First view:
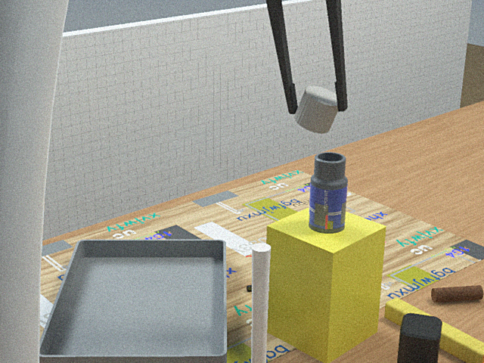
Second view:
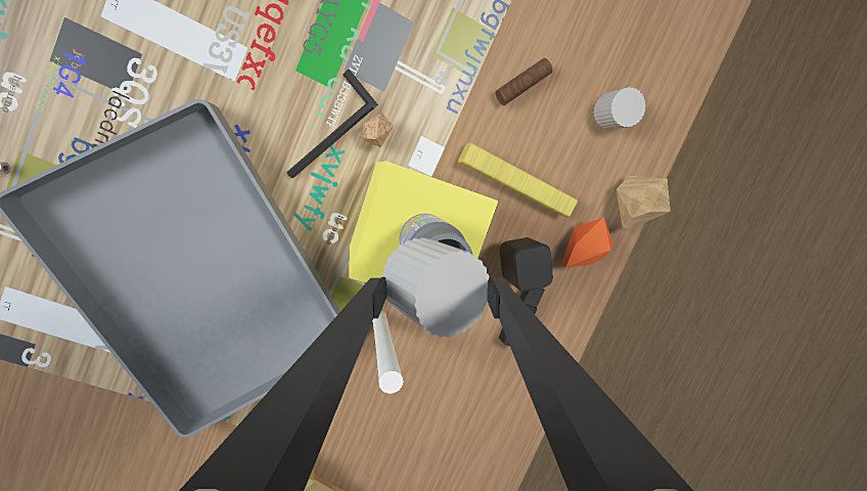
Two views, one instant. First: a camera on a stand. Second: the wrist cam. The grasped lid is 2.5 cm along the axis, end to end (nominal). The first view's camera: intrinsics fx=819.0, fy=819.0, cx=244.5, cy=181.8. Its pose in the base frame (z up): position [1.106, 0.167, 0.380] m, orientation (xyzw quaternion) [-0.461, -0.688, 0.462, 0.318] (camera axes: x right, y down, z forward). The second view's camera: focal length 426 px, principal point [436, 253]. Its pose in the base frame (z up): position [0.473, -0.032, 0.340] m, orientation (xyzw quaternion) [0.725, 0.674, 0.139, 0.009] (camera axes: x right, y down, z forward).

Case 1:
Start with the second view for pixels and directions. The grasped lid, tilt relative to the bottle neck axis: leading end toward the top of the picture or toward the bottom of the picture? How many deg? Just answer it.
Up, 1 degree
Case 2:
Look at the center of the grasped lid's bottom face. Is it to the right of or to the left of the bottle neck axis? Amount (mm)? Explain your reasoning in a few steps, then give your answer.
Leading end at [417, 276], bottle neck at [446, 261]
Gap along the axis ≈ 25.3 mm
Pushed straight on, it lands at [409, 261]
Its miss has a component of 37.7 px to the left
Scale that way ≈ 2.23 px/mm
Offset = 37.7 / 2.23 = 16.9 mm
=> Left, 16.9 mm
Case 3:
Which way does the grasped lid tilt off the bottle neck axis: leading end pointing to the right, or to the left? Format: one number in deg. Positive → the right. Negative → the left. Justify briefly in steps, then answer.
Leading end at [417, 276]
20 mm back along its center line: [446, 290]
If it were straight, that would be at [426, 291]
The difference has a component of 20.1 px to the right
At about 2.91 px/mm, that's 20.1 / 2.91 = 6.9 mm
Its rear end leans asin(6.9 / 20) = 20° that way, so its leading end points to the left
=> -20
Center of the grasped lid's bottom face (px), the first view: [311, 123]
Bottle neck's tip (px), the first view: [330, 157]
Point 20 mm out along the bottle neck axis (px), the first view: [331, 132]
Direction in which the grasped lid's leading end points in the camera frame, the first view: [-0.32, 0.80, 0.50]
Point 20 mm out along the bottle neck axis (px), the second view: [457, 272]
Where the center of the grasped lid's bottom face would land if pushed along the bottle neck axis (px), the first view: [310, 153]
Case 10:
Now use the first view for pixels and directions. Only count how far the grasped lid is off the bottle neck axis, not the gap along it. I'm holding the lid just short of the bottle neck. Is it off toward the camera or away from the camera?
It's off away from the camera.
